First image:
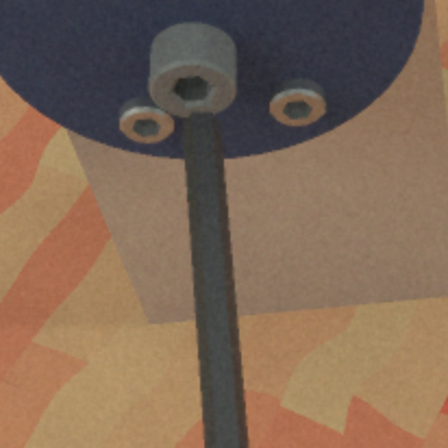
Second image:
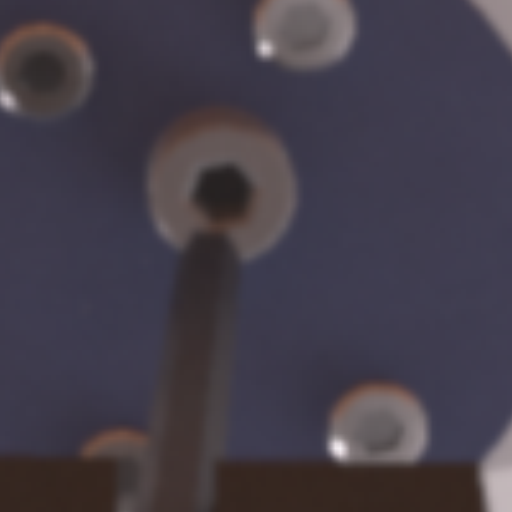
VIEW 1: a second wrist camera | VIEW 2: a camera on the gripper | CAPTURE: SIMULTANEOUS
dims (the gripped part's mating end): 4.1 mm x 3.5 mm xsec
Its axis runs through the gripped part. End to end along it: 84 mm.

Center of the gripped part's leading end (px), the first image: [201, 121]
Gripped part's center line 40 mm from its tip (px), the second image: [183, 463]
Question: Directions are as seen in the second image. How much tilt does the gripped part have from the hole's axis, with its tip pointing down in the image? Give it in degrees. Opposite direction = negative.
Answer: -1
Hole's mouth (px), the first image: [192, 92]
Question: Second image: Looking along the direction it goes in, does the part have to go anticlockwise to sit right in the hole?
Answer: Yes
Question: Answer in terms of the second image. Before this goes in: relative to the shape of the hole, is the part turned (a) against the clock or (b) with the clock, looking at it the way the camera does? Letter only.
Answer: b
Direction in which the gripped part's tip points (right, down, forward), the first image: [-0.07, -0.81, 0.58]
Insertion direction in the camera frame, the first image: [0.01, -0.82, 0.57]
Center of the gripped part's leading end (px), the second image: [210, 255]
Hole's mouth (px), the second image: [222, 194]
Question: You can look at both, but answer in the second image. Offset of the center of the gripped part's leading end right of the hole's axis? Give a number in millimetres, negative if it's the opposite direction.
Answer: -1.1
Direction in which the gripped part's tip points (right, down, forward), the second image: [0.07, -0.18, 0.98]
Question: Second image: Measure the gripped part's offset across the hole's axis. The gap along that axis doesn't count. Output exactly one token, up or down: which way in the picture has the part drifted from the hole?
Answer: down
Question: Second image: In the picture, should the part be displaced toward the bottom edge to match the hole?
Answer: No
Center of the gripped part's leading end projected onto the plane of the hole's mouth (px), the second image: [206, 231]
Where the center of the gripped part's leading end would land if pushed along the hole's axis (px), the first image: [202, 76]
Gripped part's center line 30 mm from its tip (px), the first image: [220, 360]
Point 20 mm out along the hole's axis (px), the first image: [188, 239]
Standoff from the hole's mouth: 6.3 mm
